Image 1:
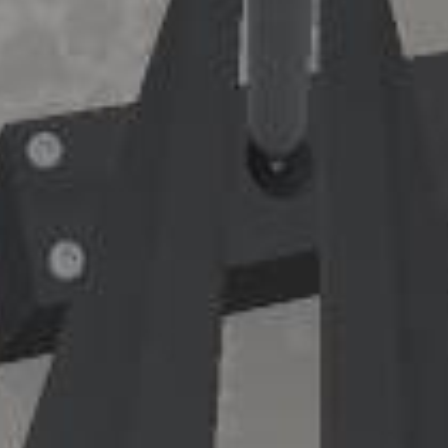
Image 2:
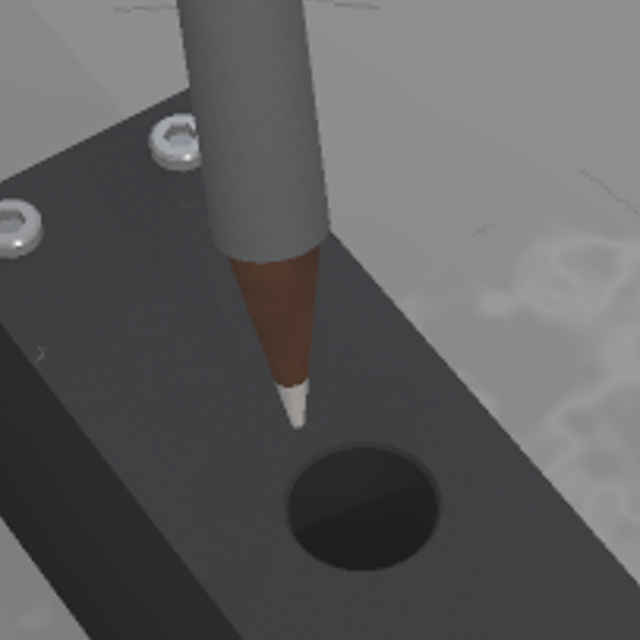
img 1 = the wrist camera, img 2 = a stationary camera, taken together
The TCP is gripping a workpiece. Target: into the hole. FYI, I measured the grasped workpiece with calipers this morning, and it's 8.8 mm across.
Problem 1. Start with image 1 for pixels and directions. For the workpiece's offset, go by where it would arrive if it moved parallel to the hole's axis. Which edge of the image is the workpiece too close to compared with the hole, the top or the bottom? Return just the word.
bottom

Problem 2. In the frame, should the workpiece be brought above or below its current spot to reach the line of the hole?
Above

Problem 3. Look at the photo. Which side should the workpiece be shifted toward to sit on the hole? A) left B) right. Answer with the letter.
B

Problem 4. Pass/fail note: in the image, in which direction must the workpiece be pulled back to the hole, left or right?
Right

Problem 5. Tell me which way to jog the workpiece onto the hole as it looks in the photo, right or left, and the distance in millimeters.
Right, 3.7 millimeters

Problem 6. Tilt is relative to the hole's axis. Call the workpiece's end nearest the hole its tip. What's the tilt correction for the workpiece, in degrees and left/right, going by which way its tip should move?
18° left

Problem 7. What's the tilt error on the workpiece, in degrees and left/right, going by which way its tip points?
18° right
